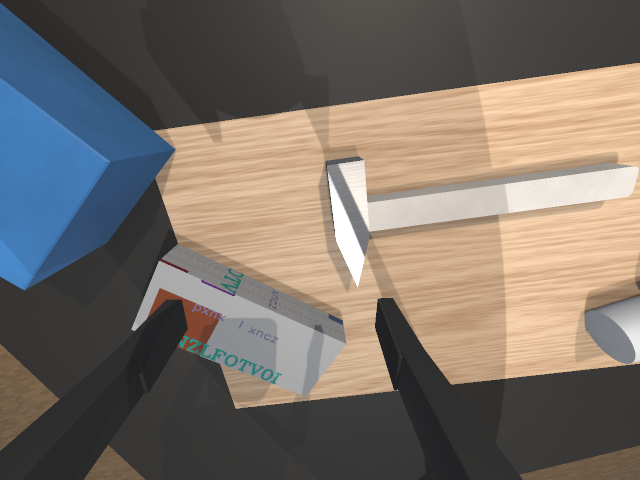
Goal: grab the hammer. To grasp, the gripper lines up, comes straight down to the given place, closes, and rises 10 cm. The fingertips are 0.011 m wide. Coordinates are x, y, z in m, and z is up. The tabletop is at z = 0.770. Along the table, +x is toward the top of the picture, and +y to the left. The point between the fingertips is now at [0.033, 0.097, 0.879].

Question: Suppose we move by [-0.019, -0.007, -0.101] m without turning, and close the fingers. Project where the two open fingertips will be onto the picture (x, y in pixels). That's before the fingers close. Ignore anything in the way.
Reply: [264, 243] and [354, 243]

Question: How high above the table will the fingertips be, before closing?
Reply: 0.008 m

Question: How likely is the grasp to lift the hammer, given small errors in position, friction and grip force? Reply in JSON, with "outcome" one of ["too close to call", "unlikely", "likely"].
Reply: {"outcome": "unlikely"}

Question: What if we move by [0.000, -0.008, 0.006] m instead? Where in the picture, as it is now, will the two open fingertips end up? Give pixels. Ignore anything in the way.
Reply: [203, 325] and [405, 324]

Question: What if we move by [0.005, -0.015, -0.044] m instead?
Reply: [258, 245] and [390, 244]

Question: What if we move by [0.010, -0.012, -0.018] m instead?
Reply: [234, 260] and [400, 260]

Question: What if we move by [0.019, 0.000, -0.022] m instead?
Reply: [201, 233] and [367, 233]

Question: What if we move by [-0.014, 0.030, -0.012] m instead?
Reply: [122, 326] and [285, 325]

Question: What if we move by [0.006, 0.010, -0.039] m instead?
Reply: [198, 248] and [337, 247]

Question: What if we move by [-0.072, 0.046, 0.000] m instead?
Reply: [104, 462] and [252, 459]

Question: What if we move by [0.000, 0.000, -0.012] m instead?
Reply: [199, 293] and [369, 292]
